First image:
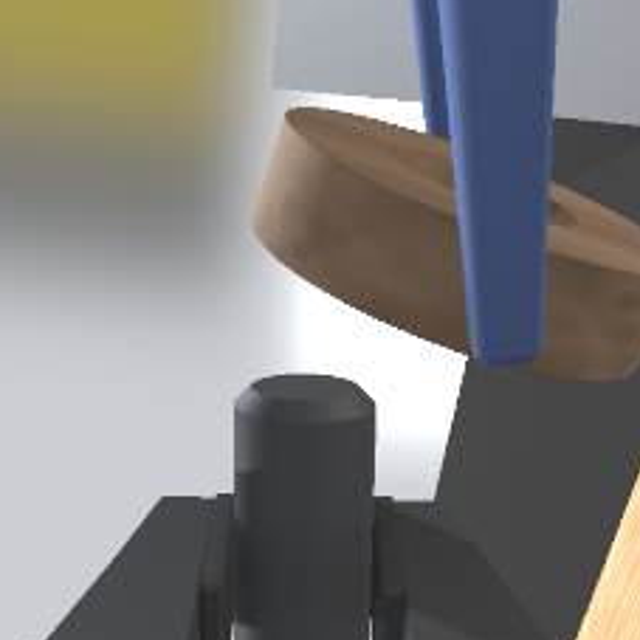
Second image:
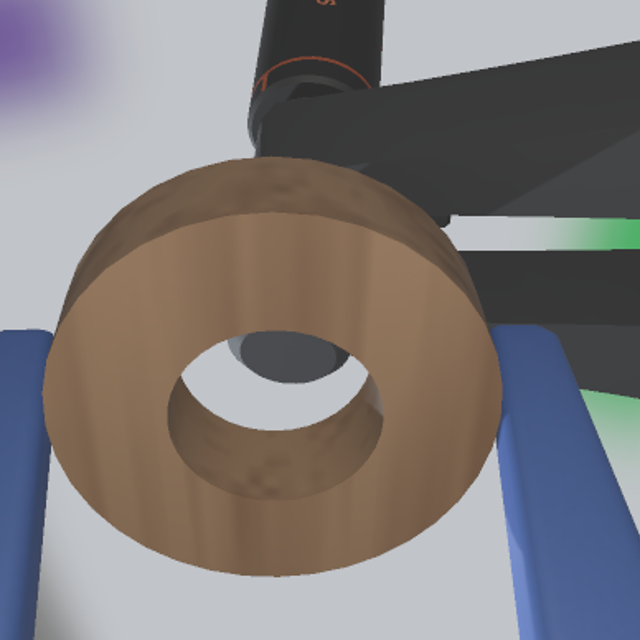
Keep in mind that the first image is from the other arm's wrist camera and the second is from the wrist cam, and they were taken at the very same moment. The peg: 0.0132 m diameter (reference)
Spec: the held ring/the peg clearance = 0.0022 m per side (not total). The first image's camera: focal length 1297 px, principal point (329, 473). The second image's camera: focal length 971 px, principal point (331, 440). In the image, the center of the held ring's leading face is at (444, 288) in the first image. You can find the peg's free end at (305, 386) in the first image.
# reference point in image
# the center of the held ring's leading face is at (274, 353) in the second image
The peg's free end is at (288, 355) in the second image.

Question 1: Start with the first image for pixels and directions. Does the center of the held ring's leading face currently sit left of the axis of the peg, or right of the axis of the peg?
Right
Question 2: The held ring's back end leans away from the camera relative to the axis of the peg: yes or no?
No
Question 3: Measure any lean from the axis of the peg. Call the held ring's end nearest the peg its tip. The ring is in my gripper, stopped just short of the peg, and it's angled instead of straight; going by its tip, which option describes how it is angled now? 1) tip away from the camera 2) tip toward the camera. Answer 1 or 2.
1
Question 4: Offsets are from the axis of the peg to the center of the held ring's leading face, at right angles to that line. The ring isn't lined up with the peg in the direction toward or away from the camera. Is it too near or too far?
Too far
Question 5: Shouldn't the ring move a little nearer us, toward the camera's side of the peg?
Yes
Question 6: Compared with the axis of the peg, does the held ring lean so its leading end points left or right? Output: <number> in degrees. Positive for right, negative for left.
-18
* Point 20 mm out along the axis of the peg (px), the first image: (309, 165)
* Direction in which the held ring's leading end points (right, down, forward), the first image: [-0.33, 0.86, 0.39]
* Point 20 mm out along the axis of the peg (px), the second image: (269, 524)
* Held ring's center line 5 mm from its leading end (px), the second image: (275, 387)
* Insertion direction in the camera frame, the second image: [0.06, -0.84, 0.54]
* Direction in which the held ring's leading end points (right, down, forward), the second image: [-0.05, -0.63, 0.77]
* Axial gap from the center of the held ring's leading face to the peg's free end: 9.4 mm
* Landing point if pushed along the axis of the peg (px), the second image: (284, 274)
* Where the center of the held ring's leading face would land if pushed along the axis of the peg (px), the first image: (439, 388)
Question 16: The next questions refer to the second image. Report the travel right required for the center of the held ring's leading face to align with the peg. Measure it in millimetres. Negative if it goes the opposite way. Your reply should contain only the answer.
1.3
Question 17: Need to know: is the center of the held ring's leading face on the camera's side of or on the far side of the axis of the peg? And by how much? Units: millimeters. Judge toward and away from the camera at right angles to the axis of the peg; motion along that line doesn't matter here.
Camera's side, 12.3 mm
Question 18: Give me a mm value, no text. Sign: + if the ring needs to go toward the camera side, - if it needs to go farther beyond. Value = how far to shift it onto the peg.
-12.3
